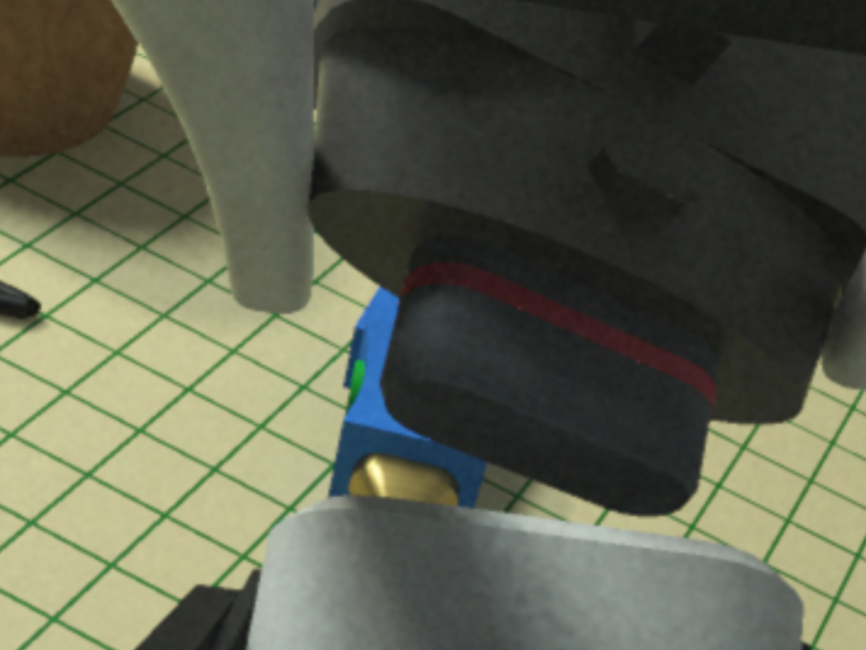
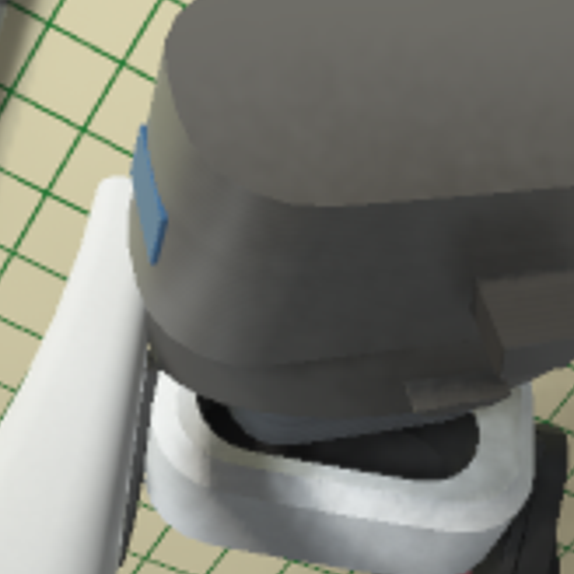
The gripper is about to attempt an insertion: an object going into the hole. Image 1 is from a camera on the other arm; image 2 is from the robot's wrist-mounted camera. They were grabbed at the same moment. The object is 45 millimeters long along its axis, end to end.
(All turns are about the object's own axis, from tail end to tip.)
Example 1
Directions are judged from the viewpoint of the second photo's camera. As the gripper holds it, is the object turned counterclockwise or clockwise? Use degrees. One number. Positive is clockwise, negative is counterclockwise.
-18
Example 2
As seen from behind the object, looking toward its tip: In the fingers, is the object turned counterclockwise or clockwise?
counterclockwise
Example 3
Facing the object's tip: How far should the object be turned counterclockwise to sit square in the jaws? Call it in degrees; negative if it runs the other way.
18
